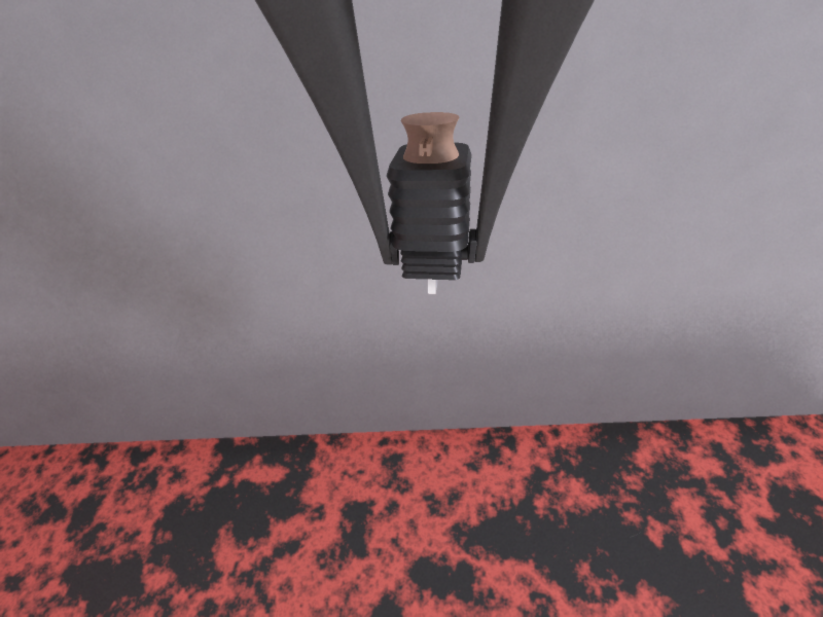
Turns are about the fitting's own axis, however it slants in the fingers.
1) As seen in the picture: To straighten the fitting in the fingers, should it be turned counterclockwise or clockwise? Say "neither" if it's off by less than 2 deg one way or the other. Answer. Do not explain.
Counterclockwise
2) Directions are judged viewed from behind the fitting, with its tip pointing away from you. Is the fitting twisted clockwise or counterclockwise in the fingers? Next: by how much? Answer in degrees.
7 deg clockwise
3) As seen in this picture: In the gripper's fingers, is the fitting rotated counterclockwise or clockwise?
Clockwise
